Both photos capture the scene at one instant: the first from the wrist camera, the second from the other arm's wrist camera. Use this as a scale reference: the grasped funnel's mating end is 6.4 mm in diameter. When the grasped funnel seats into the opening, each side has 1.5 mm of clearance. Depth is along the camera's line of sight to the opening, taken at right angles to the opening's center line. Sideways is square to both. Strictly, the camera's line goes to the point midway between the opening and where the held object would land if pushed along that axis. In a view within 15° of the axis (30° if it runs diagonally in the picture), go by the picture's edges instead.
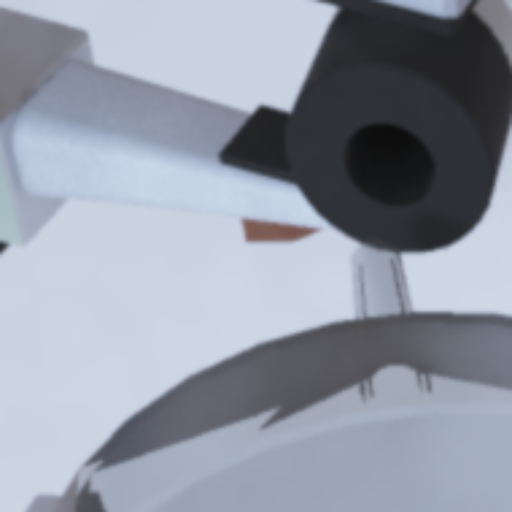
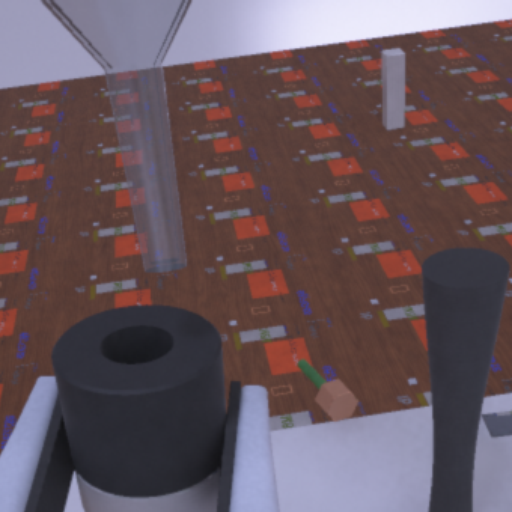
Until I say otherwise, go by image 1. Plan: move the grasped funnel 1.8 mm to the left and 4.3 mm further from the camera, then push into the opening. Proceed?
No. That move goes the wrong way. Tilt the grasped funnel's rear end 13 degrees to the left and 11 degrees further from the camera, pivoting on its tip. Shift the grasped funnel 1.8 mm to the left and 4.3 mm nearer to the camera. Then guide it straight in.
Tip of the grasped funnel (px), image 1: (376,263)
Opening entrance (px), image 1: (389,165)
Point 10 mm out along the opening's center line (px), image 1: (371,220)
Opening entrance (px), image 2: (137,344)
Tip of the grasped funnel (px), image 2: (166,268)
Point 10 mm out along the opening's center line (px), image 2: (127,273)
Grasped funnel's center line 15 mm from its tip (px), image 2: (144,136)
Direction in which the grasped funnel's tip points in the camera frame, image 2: [0.11, 0.92, 0.38]
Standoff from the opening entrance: 10.4 mm
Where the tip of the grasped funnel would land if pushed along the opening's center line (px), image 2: (173,342)
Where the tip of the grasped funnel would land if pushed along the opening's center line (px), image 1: (395,205)
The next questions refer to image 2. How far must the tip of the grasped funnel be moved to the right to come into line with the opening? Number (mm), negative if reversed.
-4.7
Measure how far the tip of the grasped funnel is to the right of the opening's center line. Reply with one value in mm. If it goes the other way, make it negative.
4.7
